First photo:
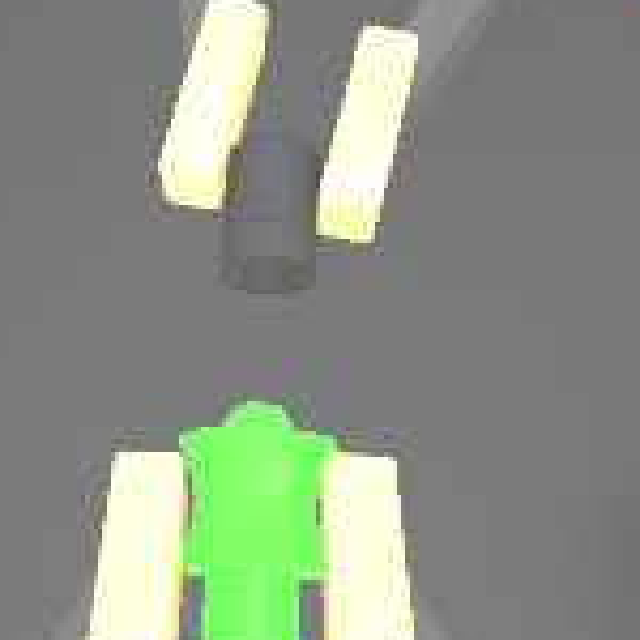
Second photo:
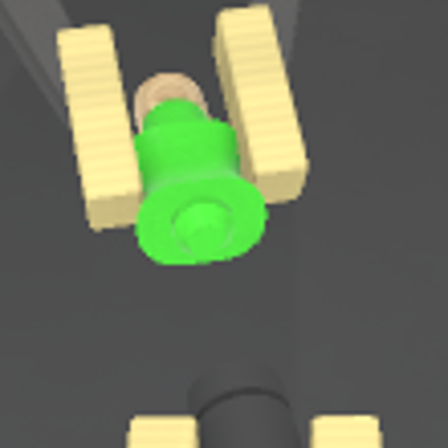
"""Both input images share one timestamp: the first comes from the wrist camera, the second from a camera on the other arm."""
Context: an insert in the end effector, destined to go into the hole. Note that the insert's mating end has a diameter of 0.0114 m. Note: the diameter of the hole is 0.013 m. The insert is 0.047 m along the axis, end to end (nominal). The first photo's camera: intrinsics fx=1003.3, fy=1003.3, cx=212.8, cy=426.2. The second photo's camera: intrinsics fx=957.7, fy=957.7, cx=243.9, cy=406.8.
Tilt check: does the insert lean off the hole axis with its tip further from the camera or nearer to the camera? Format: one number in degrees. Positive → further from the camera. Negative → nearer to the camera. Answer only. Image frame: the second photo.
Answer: 0.0

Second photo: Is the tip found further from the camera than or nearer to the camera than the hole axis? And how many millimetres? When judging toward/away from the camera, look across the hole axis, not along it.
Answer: 11.5 mm nearer
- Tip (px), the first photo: x=259, y=410
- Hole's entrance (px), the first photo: x=268, y=277
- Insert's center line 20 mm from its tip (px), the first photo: x=254, y=539
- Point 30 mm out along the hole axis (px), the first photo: x=261, y=446
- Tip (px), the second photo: x=206, y=240
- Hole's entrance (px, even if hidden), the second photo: x=234, y=395
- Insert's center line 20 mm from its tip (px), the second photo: x=189, y=178
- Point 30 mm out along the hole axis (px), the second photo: x=204, y=282
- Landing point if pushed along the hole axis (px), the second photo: x=235, y=343
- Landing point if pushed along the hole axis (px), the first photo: x=266, y=247
